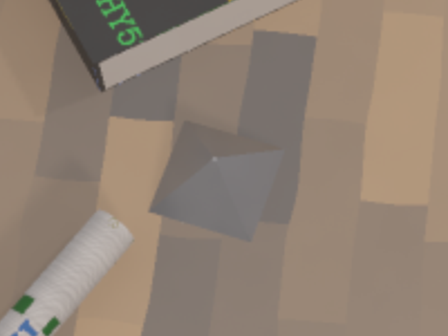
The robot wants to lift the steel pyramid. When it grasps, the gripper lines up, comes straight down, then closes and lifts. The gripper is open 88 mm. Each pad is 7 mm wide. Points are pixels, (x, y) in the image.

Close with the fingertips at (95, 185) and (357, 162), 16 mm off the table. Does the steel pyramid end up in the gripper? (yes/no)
no
